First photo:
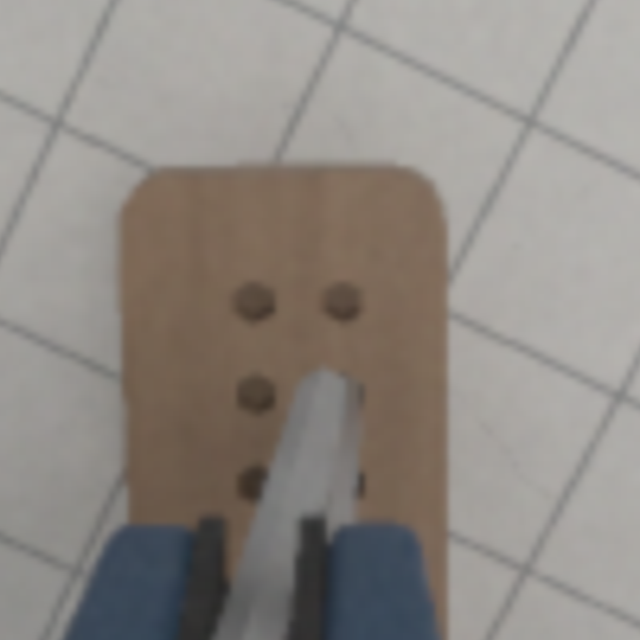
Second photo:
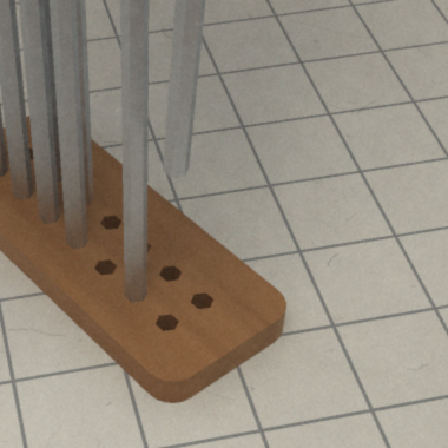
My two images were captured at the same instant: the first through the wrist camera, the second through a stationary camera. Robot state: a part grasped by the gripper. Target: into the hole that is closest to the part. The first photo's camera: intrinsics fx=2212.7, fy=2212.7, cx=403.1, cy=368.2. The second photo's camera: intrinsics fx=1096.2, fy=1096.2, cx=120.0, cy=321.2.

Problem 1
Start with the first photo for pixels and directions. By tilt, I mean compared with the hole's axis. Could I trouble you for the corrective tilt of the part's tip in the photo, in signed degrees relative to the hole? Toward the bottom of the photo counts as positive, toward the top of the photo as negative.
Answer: -2°
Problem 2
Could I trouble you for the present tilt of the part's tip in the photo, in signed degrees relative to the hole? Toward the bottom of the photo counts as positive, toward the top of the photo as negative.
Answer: +2°
